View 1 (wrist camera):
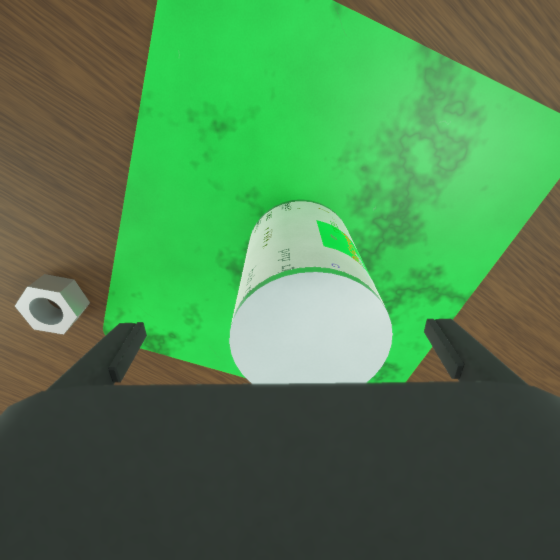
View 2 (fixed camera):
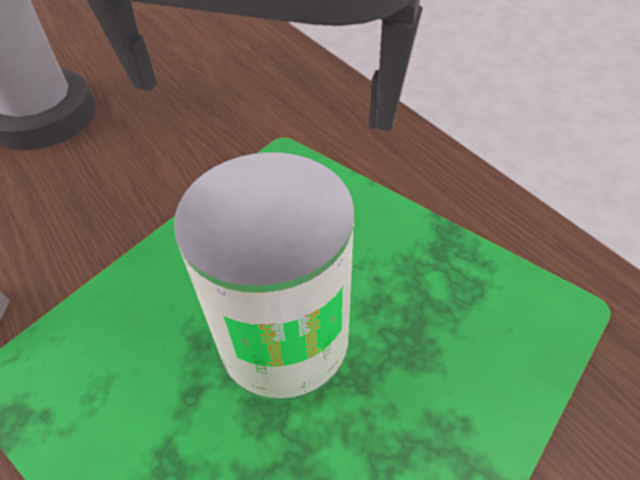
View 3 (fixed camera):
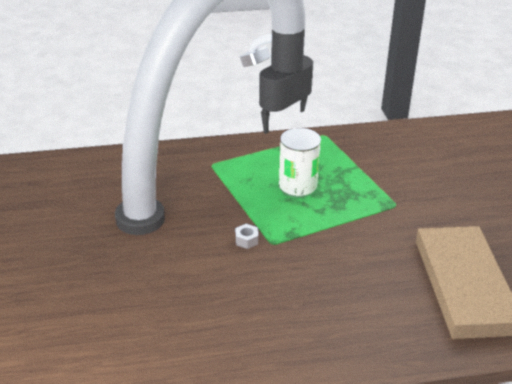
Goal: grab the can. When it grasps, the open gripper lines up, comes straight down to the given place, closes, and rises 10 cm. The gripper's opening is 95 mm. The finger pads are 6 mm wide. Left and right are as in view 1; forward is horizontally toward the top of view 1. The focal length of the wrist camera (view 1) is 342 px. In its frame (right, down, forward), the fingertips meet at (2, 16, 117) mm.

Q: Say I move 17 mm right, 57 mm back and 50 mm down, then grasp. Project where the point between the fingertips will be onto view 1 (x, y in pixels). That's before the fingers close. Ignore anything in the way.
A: (313, 357)

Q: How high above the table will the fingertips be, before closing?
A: 88 mm

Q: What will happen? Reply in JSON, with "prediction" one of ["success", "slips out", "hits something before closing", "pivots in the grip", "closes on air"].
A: {"prediction": "slips out"}

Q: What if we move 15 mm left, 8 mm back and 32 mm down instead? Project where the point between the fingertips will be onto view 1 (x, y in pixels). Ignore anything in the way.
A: (249, 297)

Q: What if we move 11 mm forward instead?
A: (284, 297)

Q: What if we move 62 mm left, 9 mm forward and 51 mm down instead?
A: (148, 243)

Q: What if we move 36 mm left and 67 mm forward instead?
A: (142, 104)
